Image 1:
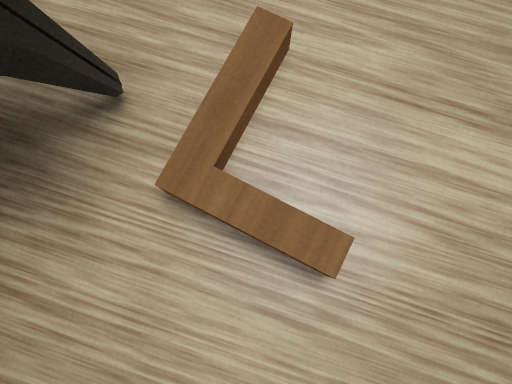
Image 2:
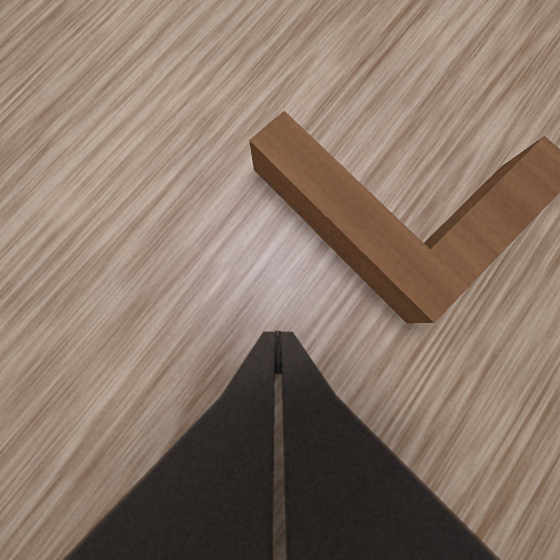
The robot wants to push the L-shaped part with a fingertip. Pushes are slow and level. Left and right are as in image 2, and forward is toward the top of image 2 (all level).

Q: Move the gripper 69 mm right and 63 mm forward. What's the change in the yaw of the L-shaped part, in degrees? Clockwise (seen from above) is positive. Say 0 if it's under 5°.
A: 0
